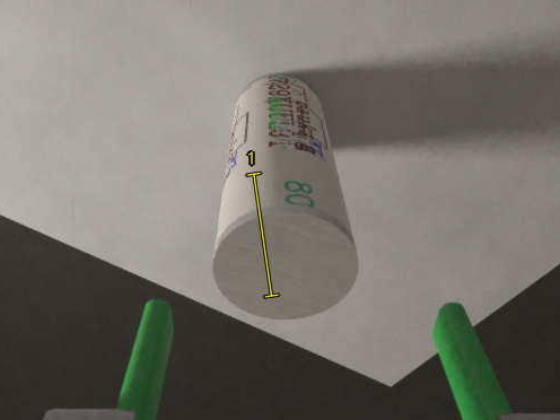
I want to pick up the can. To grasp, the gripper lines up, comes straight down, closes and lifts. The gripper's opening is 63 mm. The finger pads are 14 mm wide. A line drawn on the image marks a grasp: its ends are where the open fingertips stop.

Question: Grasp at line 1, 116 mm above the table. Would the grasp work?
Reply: Yes.
